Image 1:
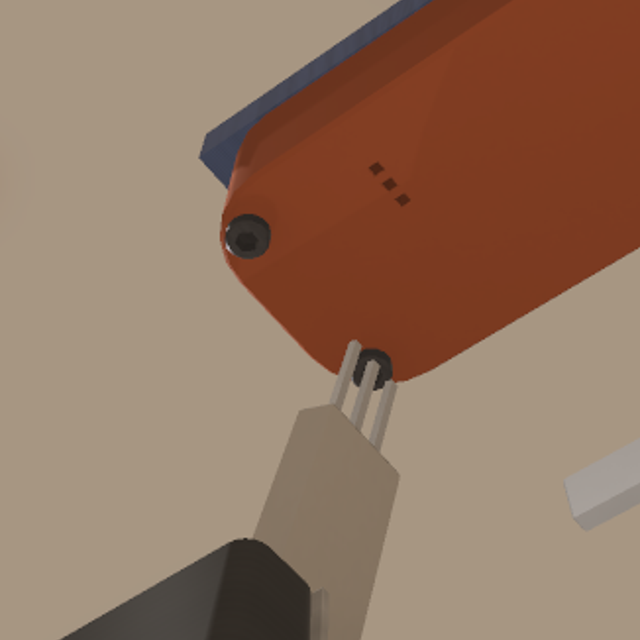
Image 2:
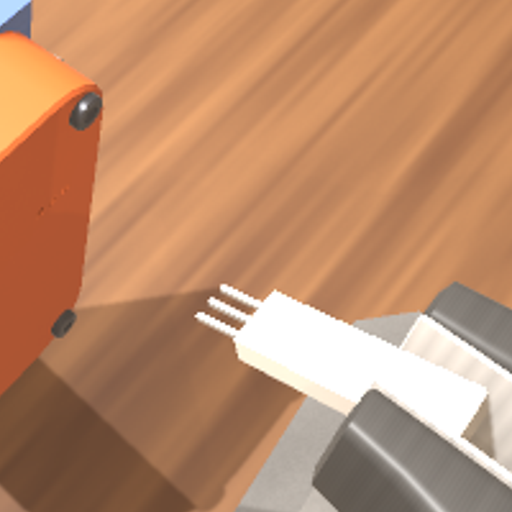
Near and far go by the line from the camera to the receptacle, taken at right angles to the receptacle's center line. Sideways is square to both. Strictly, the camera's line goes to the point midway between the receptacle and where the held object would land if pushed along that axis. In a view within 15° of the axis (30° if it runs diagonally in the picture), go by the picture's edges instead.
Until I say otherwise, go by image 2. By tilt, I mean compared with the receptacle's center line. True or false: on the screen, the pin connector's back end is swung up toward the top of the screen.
True
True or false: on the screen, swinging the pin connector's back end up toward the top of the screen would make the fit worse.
True
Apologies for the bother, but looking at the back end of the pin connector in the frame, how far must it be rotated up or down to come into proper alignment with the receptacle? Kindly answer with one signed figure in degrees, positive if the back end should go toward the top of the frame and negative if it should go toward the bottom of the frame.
-10°
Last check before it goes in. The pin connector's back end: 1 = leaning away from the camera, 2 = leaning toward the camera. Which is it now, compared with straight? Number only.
2
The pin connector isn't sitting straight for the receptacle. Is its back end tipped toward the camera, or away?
Toward
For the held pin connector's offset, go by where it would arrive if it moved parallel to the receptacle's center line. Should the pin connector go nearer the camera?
No
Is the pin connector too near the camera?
Yes
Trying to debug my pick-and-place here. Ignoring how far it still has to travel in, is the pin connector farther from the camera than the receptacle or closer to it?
Closer
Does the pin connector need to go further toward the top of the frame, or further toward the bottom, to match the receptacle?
Further toward the bottom
